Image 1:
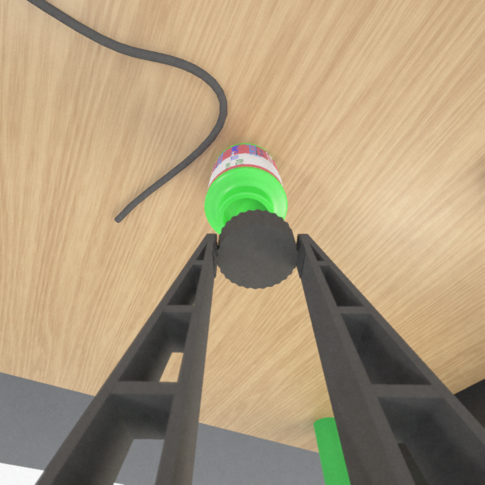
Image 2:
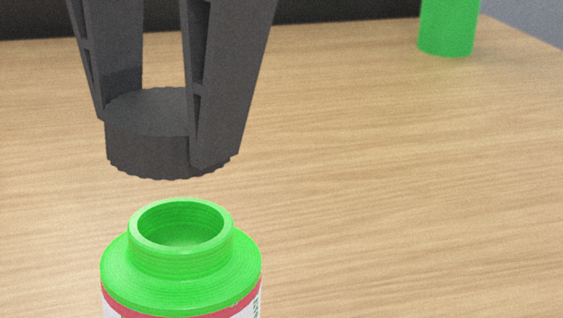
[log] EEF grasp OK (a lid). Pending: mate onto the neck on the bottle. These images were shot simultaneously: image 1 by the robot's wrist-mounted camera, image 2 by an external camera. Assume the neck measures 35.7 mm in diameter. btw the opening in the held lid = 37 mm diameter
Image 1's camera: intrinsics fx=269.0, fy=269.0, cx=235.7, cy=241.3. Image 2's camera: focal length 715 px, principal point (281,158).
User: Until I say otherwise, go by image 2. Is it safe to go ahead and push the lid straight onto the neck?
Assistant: No. Move the lid 0.3 cm right and 0.4 cm to the near side. Then guide it straight on.

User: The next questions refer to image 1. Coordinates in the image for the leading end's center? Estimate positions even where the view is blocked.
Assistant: (255,242)

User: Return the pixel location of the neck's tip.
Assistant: (246,219)

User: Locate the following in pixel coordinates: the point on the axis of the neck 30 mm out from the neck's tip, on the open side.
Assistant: (247,247)

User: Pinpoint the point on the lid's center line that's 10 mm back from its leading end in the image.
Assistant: (256,253)

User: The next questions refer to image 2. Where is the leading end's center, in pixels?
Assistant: (170,150)

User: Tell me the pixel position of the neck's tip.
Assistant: (180,222)

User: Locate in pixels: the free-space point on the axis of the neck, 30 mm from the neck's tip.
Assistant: (179,142)

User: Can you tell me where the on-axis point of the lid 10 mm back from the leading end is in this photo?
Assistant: (169,122)

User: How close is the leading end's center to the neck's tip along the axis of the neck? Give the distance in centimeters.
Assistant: 2.5 cm

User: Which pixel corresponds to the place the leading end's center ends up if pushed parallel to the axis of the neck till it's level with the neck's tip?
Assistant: (172,216)

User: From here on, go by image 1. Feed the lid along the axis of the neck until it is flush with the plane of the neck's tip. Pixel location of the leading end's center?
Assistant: (254,220)
